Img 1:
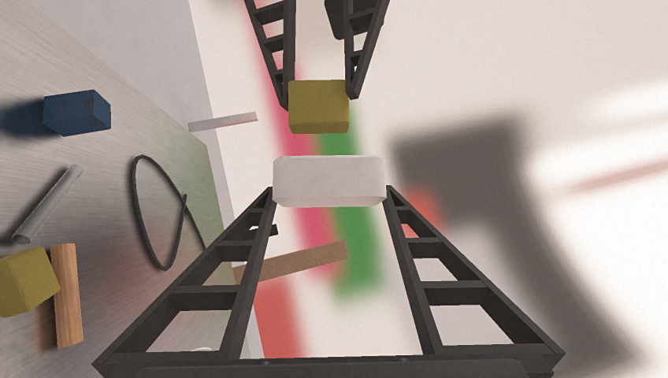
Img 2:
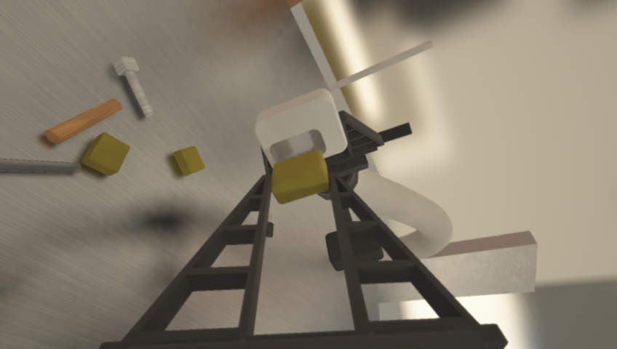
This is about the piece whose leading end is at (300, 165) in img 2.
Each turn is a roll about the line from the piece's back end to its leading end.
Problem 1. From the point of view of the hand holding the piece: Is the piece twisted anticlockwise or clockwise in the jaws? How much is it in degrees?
20° anticlockwise
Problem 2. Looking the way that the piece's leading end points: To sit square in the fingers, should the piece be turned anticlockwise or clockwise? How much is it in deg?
20° clockwise
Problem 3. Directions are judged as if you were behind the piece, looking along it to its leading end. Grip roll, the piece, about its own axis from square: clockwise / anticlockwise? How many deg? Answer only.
20° anticlockwise
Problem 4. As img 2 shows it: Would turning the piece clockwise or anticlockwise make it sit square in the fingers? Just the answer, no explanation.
clockwise
